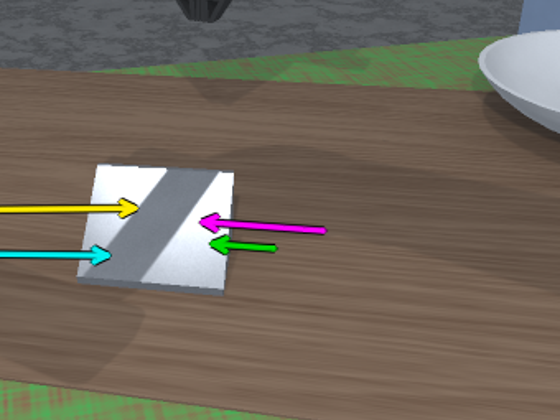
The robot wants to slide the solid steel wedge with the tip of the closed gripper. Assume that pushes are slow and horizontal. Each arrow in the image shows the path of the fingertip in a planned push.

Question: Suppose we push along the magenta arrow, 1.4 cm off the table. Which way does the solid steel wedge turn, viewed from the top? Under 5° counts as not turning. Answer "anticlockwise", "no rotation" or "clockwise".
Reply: no rotation
